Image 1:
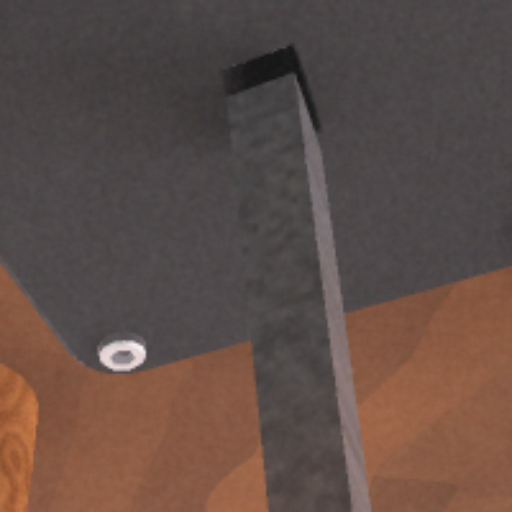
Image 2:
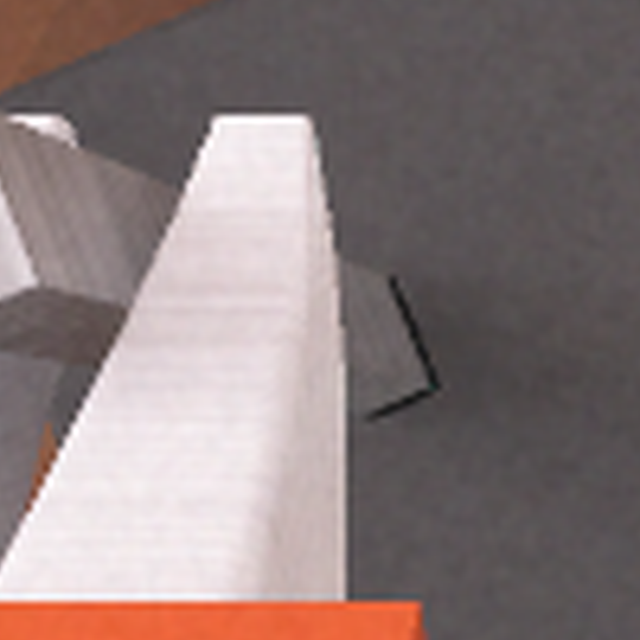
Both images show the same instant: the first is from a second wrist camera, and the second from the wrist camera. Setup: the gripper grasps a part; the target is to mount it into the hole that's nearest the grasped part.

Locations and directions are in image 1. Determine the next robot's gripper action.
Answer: It's lined up and straight, so guide it straight in.
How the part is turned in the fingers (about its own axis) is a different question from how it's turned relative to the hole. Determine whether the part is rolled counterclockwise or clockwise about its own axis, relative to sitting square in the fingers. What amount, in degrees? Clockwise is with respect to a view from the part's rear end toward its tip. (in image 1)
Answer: 24 degrees counterclockwise
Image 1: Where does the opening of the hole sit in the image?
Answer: [272, 103]
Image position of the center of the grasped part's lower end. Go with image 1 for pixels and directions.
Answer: [275, 125]
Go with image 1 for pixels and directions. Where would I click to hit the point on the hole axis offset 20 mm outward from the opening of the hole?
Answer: [299, 331]
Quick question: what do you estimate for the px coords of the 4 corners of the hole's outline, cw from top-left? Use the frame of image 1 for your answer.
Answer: [220, 73], [292, 46], [320, 130], [253, 154]
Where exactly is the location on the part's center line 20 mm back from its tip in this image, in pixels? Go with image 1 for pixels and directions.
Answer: [303, 358]
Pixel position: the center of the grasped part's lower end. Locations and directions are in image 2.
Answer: [374, 346]
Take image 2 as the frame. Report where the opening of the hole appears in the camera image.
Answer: [381, 349]
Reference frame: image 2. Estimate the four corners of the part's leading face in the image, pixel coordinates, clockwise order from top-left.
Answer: [319, 308], [386, 278], [430, 385], [363, 416]
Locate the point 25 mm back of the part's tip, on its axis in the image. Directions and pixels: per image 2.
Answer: [288, 320]
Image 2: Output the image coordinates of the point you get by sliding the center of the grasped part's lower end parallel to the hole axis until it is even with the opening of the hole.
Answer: [380, 348]
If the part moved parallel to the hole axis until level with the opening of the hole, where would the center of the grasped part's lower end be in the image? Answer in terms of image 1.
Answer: [272, 103]
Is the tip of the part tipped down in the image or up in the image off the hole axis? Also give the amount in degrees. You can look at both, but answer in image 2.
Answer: 0 degrees
